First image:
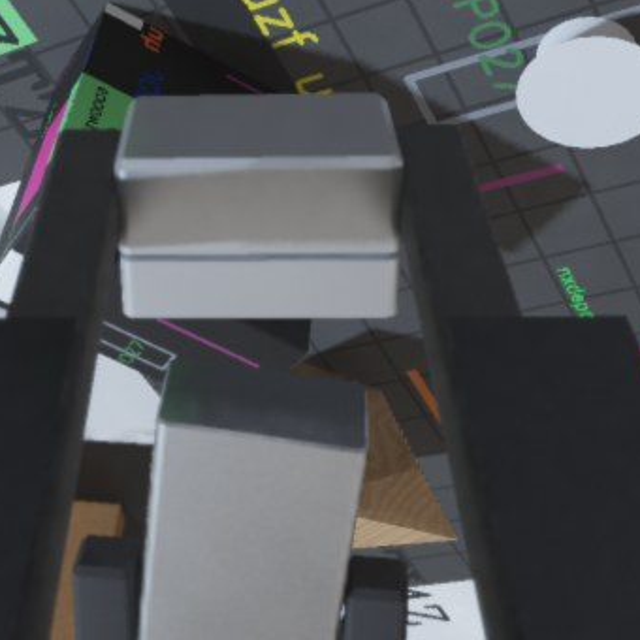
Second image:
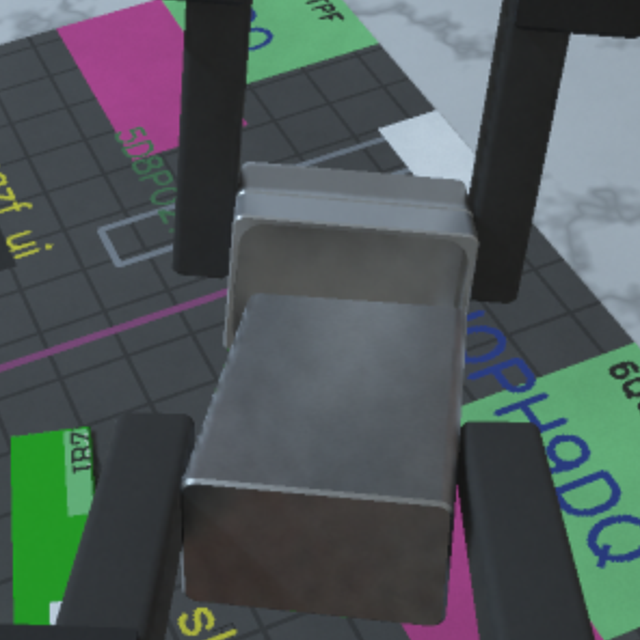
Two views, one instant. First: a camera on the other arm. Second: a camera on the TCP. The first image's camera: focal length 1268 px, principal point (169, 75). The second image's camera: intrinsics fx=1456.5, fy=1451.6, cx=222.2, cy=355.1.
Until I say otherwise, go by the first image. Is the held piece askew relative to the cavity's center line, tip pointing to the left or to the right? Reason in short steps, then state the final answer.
Tip at (264, 400)
50 mm back along its center line: (236, 628)
If it were straight, that would be at (267, 630)
The difference has a component of 31.1 px to the left
At about 5.48 px/mm, that's 31.1 / 5.48 = 5.7 mm
Its rear end leans asin(5.7 / 50) = 7° that way, so its tip points to the right
So: Right
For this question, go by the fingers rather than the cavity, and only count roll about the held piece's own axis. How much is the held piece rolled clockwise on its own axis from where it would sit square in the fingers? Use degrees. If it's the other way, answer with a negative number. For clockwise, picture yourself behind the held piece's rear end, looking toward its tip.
1
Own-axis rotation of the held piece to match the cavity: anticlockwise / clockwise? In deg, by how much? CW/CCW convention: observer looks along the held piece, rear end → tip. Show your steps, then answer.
Across its tip, its midline runs from (165, 386) to (365, 415)
Matched to the cavity, that would run from (164, 391) to (364, 410)
So it's rolled about 4° anticlockwise
So: 4° clockwise
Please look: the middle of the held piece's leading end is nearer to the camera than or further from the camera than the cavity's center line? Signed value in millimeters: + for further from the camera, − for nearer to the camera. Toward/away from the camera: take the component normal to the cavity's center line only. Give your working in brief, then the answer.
The first image: tip at (264, 400), cavity at (259, 274)
The second image: tip at (354, 353), cavity at (348, 295)
Let g be the gap along the axis, d the offset away from the first image's camera, and s the offset to the right in the first image
s ≈ 0.6 mm
In the first image it looks 21.1 mm out along the axis: 0.87 g - 0.5 d = 21.1
In the second image it looks 9.4 mm out along the axis: 0.44 g + 0.89 d + 0.12 s = 9.4
Solving: g = 23.6 mm, d = -1.2 mm
So: -1.2
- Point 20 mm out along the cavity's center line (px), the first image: (260, 378)
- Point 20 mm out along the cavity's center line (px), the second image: (349, 350)
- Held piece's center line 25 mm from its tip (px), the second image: (338, 433)
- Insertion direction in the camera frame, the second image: [0.06, -0.48, 0.87]
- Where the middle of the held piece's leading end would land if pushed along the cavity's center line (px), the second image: (352, 289)
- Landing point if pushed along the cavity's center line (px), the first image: (262, 278)
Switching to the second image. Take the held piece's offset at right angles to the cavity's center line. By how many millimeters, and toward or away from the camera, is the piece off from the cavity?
1.3 mm toward the camera.
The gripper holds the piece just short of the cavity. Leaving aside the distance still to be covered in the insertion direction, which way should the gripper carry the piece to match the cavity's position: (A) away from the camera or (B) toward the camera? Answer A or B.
A
